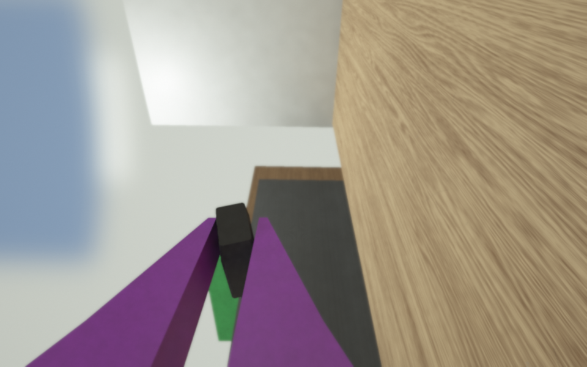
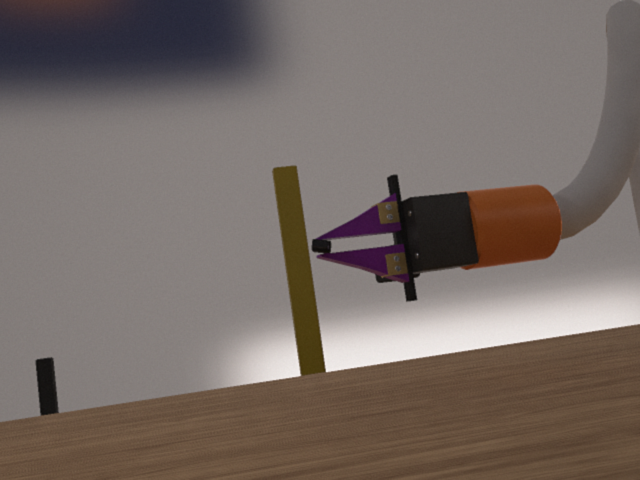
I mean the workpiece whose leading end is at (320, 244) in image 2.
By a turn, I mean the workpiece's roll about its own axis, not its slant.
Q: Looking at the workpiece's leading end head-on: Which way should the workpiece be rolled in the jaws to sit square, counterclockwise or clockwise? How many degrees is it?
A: 15 degrees counterclockwise
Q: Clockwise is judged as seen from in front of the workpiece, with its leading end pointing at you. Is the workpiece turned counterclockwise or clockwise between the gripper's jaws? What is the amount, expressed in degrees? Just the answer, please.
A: 15 degrees clockwise
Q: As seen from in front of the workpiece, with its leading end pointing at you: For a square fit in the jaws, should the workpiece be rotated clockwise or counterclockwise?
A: Counterclockwise
